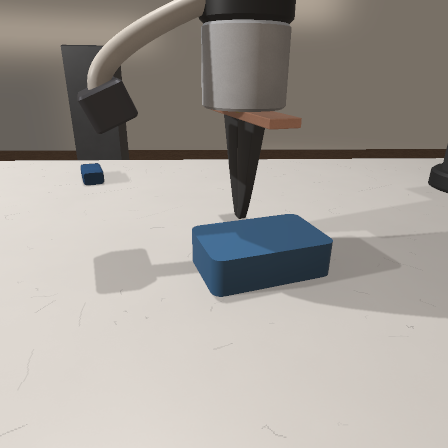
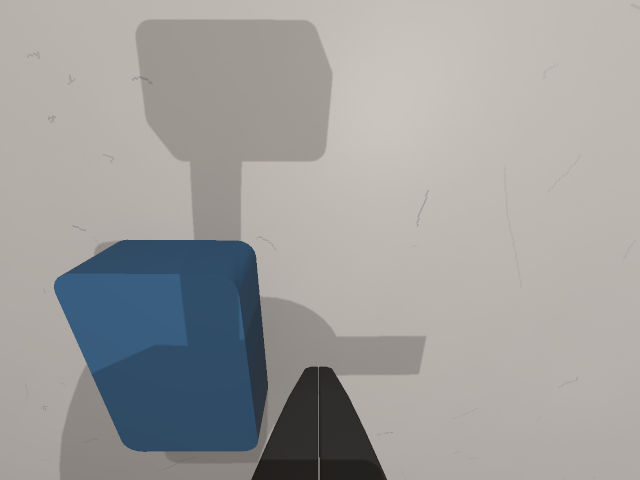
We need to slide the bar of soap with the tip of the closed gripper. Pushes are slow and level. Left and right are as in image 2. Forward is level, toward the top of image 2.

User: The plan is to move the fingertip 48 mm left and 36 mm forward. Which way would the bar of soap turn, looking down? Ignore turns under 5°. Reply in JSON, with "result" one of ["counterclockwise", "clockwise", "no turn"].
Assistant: {"result": "counterclockwise"}
